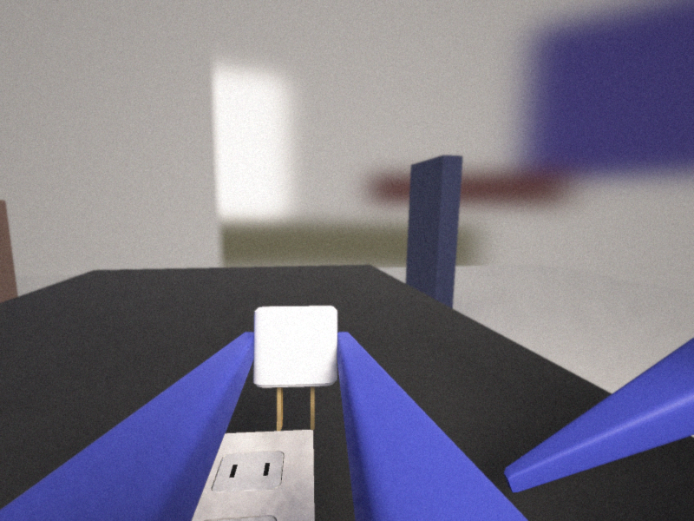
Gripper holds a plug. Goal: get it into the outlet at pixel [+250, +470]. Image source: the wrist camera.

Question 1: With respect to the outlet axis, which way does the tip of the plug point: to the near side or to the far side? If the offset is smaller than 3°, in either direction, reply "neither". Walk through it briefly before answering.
If it were straight, the plug would be seen about 55° from end-on
It's seen about 70° from end-on
Its back end leans 70 - 55 = 15° to the far side, so its tip points to the near side
So: Near side
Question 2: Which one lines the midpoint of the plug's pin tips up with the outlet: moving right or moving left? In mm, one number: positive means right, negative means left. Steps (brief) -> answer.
Tip at (296, 427), outlet at (250, 470)
Gap along the axis ≈ 16.9 mm
Pushed straight in, it lands at (296, 466)
Its miss has a component of 46.6 px right
Scale that way ≈ 2.61 px/mm
Offset = 46.6 / 2.61 = 17.9 mm
So: -17.9
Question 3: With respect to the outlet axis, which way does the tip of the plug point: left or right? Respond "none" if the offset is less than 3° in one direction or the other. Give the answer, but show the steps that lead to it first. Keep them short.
Tip at (296, 427)
30 mm back along its center line: (296, 349)
If it were straight, that would be at (295, 355)
The difference has a component of 2.2 px right
At about 2.6 px/mm, that's 2.2 / 2.6 = 0.8 mm
Its back end leans asin(0.8 / 30) = 2° that way, so its tip points left
So: none
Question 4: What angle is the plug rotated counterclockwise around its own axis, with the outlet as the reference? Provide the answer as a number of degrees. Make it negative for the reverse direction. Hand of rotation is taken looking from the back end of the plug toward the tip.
-1
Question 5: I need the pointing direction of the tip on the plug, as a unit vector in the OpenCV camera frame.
[0.01, 0.99, -0.10]
